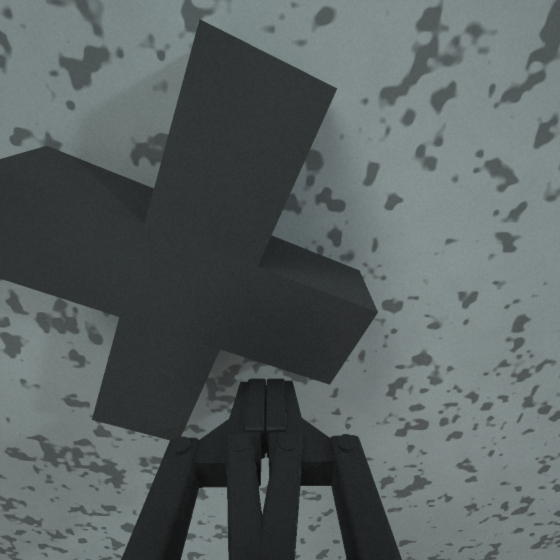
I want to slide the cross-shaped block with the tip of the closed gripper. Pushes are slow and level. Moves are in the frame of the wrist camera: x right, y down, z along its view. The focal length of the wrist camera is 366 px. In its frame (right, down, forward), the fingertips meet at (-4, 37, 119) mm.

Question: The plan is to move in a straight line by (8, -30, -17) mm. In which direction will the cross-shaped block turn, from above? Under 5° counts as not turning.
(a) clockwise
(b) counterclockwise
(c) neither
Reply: b

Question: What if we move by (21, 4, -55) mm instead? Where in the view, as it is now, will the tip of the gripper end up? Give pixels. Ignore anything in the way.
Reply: (374, 510)
